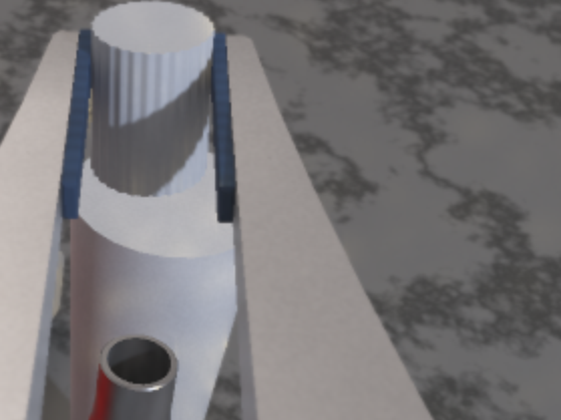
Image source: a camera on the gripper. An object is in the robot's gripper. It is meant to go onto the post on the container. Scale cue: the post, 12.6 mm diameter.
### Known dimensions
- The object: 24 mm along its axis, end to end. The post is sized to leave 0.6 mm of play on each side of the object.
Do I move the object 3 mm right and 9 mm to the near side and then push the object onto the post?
No. Tilt the object's tail end 5° right, pivoting on its leading end. Then make that move, and slide it straight on.
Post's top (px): [139, 360]
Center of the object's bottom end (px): [148, 164]
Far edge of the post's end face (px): [142, 333]
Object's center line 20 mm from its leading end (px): [152, 49]
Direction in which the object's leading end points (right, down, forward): [-0.03, 0.92, 0.40]
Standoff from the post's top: 31 mm
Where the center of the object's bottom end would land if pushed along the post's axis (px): [127, 320]
